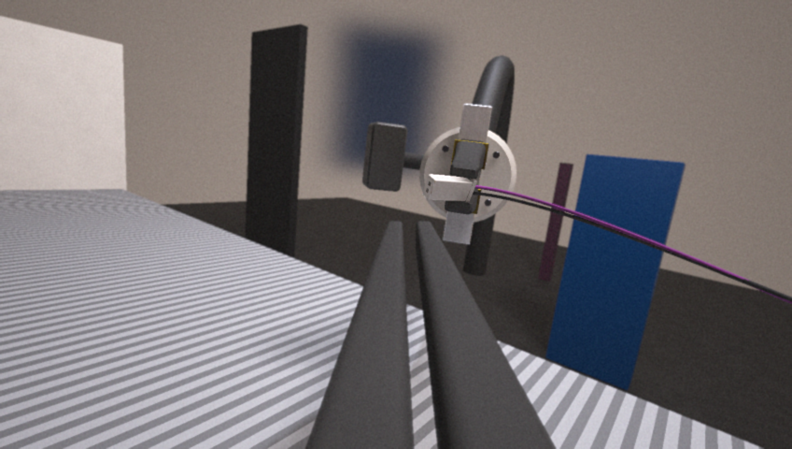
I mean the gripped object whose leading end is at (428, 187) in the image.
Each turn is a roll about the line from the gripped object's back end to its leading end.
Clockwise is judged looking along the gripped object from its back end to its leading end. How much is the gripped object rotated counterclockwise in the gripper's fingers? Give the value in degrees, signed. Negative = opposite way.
18.4
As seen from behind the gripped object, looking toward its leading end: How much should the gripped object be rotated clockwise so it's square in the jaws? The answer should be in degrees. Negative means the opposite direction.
18.4
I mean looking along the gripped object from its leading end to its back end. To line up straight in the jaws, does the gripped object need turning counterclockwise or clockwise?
Counterclockwise
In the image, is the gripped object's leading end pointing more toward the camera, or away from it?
Toward
